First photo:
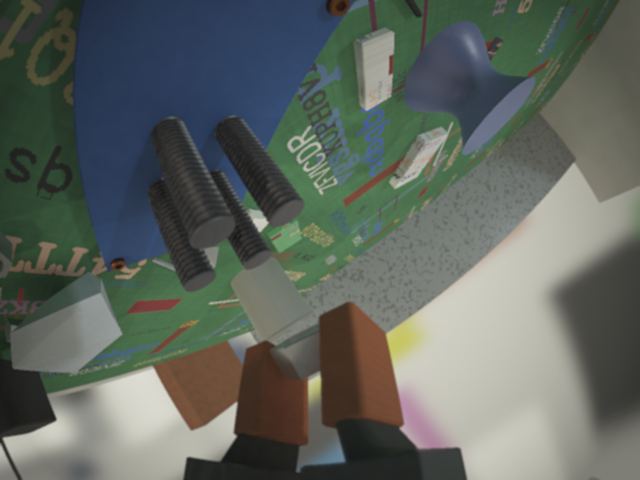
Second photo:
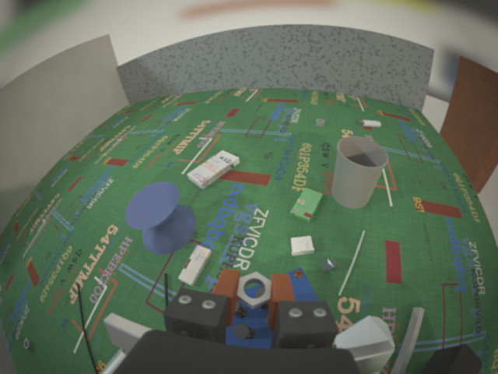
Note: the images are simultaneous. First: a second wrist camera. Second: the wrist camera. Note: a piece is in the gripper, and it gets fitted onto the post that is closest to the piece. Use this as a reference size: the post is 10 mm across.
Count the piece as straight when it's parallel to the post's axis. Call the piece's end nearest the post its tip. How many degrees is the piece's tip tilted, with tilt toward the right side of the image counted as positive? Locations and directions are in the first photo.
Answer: 6°
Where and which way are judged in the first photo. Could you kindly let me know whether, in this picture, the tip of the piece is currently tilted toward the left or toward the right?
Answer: The tip is tilted toward the right.
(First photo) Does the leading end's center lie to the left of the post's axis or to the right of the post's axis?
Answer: Left
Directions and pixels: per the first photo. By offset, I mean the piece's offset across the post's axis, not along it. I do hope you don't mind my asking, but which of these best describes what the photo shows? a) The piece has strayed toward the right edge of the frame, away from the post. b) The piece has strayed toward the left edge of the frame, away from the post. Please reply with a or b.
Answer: b
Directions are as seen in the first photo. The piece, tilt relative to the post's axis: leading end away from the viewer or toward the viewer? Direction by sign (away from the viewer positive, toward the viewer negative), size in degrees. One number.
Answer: -5
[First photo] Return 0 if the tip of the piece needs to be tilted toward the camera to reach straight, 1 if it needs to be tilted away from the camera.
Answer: 1
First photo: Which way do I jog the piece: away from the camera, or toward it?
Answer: away
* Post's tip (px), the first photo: x=258, y=260
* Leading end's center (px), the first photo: x=301, y=334
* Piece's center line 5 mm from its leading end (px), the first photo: x=311, y=351
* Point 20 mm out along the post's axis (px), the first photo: x=295, y=319
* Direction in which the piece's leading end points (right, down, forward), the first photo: [-0.46, -0.87, 0.16]
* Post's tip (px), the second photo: x=262, y=293
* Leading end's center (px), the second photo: x=253, y=292
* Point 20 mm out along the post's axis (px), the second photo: x=260, y=285
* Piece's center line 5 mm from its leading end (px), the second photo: x=254, y=290
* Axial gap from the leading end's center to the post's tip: 24.2 mm
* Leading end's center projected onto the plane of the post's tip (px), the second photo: x=257, y=301
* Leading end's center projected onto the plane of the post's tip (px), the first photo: x=252, y=256
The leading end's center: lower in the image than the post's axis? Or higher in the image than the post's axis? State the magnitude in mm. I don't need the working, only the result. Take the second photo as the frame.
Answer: Lower, 5.4 mm
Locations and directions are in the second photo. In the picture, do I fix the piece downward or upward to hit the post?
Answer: Fix it upward in the picture.
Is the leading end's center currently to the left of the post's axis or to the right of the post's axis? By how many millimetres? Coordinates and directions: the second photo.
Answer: Left, 3.5 mm
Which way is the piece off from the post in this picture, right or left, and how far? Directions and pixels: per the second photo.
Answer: Left, 3.5 mm
